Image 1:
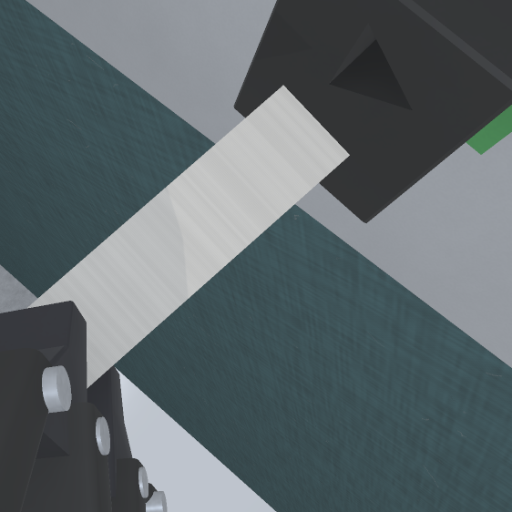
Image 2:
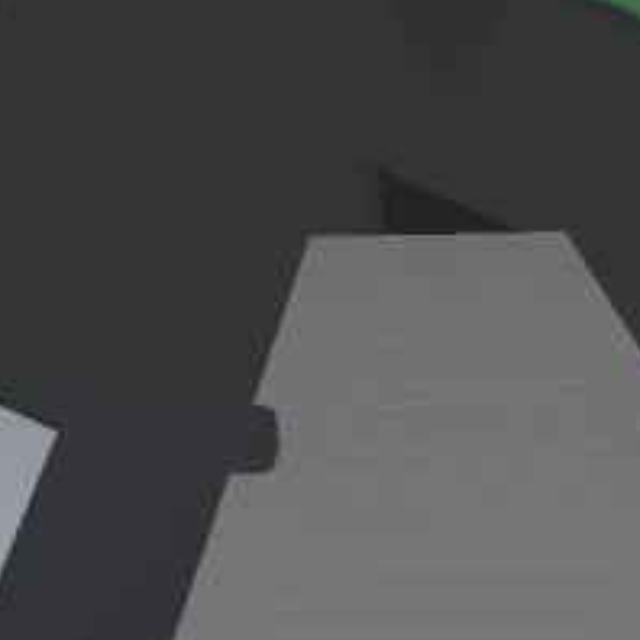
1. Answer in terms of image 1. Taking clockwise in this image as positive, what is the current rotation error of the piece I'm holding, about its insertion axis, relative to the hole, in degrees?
-24°
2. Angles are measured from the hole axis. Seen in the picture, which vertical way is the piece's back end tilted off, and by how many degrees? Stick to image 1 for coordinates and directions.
Up, 2°
